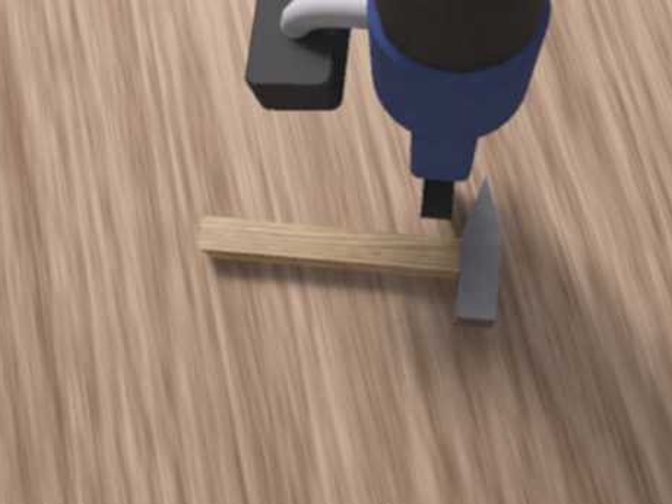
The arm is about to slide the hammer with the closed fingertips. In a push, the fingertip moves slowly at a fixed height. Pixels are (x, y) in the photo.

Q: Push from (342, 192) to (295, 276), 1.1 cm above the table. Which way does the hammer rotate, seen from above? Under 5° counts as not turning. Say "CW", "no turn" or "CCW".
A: CCW
